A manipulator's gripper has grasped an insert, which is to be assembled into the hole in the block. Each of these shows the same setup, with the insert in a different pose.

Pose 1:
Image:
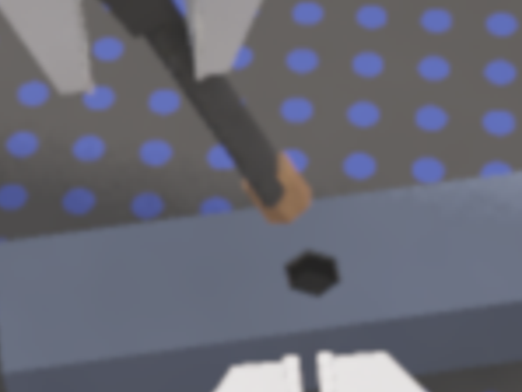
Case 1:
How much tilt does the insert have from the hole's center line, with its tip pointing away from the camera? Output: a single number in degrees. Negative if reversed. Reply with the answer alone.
-13
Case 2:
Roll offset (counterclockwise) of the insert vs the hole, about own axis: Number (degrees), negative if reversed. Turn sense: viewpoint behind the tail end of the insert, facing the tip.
-6
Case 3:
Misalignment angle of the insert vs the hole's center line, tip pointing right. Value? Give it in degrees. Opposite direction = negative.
+30
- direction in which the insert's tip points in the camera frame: [0.52, 0.61, 0.60]
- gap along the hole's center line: 14.3 mm

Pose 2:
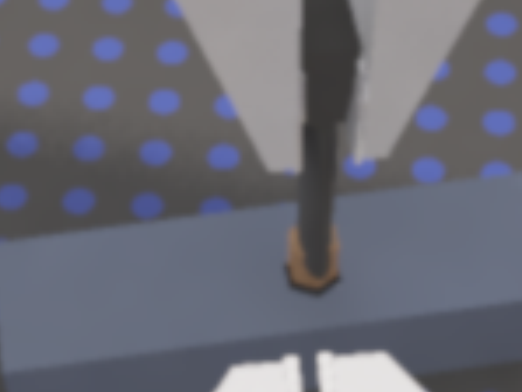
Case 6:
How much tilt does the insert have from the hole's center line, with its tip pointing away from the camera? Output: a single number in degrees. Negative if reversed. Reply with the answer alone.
0
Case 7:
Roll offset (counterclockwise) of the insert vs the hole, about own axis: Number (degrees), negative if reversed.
0
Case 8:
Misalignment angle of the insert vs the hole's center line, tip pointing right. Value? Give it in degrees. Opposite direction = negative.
0
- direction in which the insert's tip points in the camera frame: [0.03, 0.50, 0.86]
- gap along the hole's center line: 1.4 mm

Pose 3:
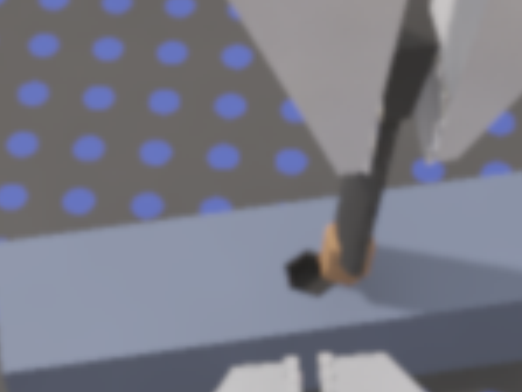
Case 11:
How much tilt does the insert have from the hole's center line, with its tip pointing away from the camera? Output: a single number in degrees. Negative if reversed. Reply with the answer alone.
-1
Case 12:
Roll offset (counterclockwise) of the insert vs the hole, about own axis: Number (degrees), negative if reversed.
0
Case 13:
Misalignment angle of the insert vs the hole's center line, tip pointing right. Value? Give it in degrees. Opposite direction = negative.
-6
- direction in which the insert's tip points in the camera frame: [-0.07, 0.52, 0.85]
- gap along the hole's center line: 0.5 mm
